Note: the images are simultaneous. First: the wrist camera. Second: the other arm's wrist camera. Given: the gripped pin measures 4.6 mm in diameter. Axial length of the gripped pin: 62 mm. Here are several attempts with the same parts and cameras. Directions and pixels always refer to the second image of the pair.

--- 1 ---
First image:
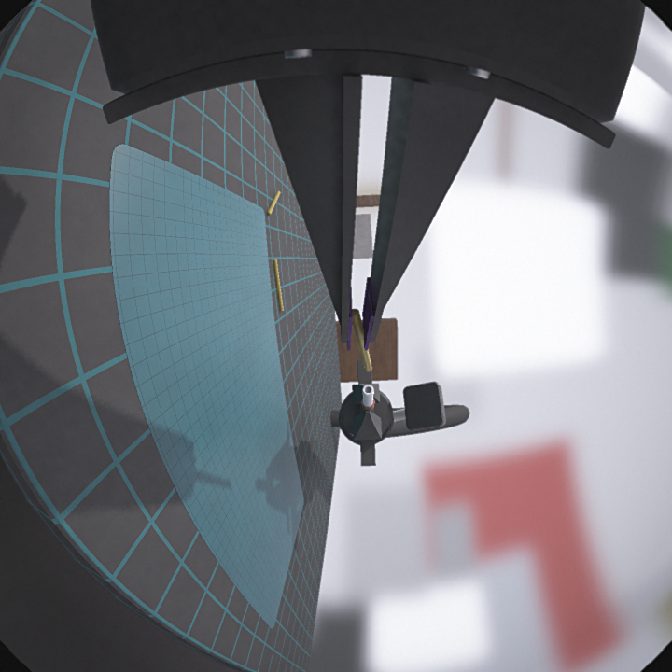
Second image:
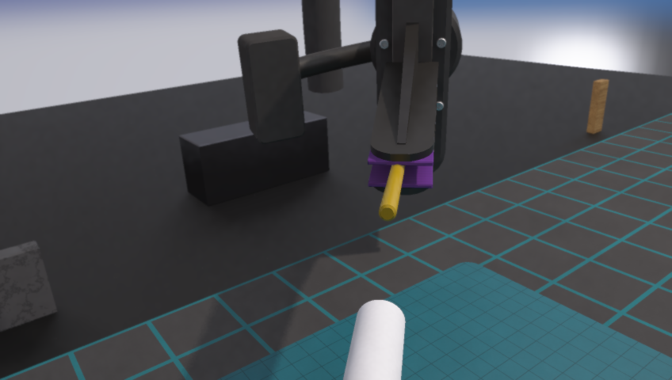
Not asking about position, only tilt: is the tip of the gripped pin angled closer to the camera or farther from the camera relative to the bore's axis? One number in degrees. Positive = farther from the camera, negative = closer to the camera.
-6
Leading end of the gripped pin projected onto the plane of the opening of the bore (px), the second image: (368, 318)
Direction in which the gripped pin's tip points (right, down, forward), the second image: [-0.17, 0.29, -0.94]

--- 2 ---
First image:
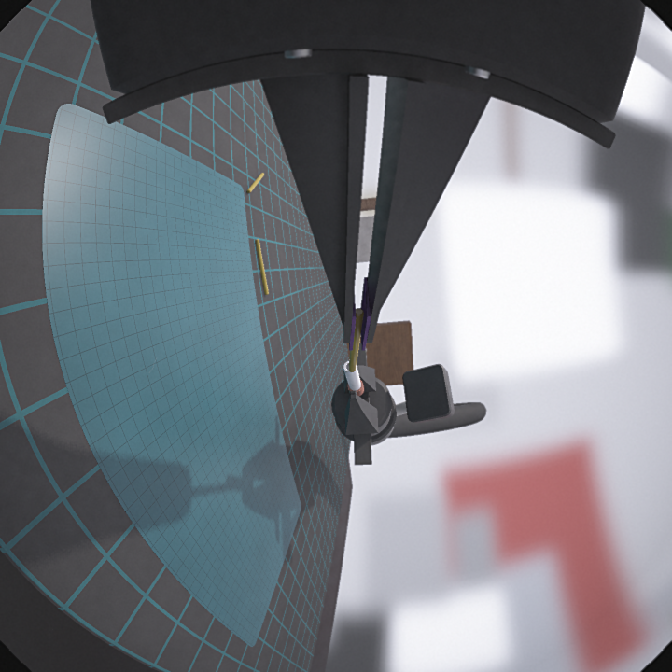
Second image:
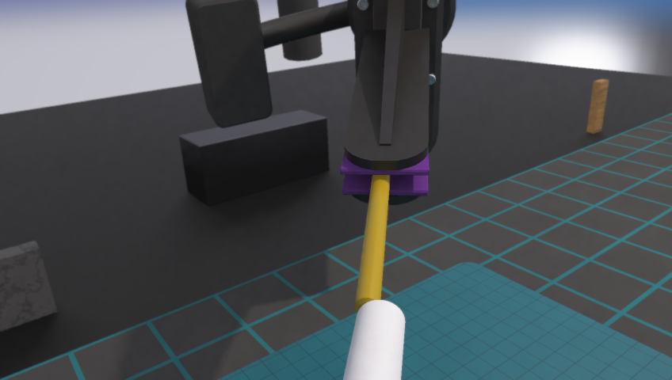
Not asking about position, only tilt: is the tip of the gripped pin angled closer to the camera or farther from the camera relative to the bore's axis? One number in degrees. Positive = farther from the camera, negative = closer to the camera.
9
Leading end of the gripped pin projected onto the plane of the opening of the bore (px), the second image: (366, 311)
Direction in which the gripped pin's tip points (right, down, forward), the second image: [-0.13, 0.53, -0.84]

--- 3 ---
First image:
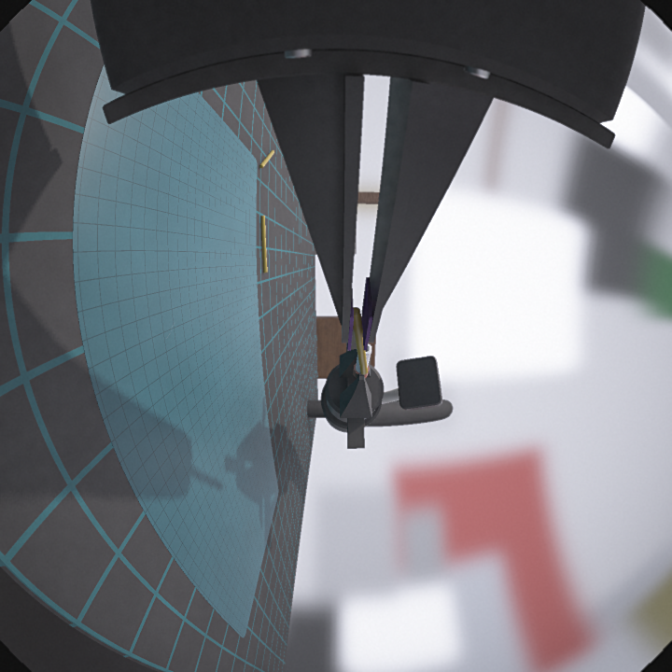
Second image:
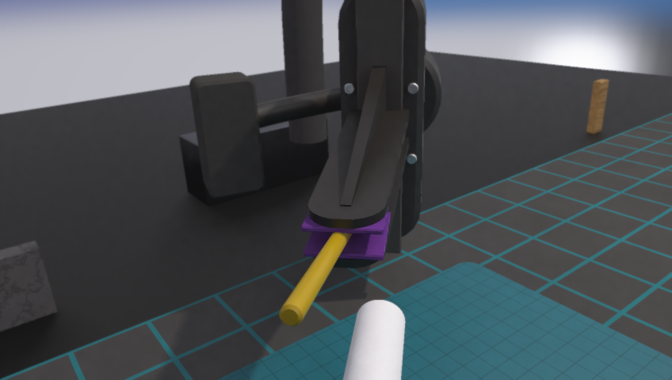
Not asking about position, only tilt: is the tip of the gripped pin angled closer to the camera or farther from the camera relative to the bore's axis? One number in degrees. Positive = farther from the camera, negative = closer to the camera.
-8
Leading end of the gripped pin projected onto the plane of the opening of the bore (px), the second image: (289, 318)
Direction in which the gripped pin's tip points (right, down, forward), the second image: [-0.22, 0.24, -0.95]

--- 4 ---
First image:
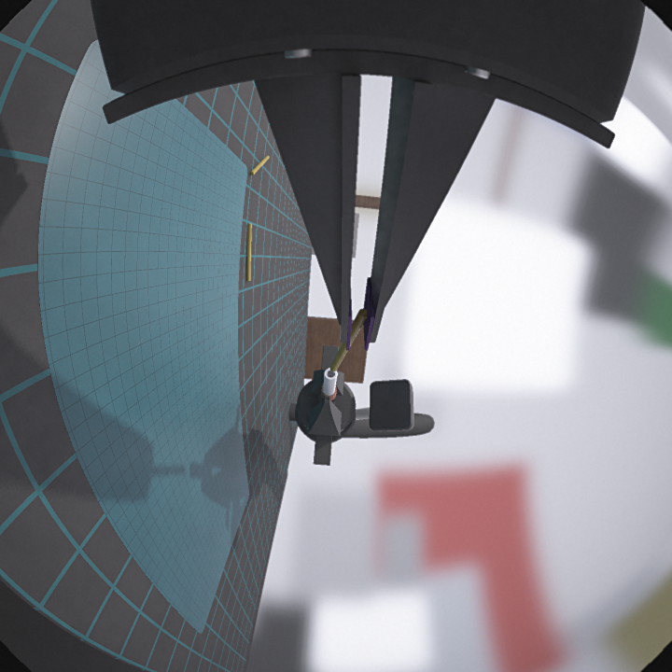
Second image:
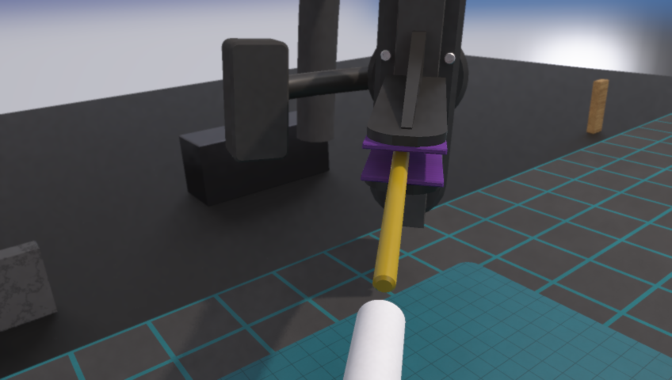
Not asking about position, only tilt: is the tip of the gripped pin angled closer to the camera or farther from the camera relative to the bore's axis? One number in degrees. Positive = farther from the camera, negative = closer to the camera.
10
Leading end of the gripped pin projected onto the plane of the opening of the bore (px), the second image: (379, 313)
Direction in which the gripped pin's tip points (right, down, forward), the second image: [-0.17, 0.53, -0.83]
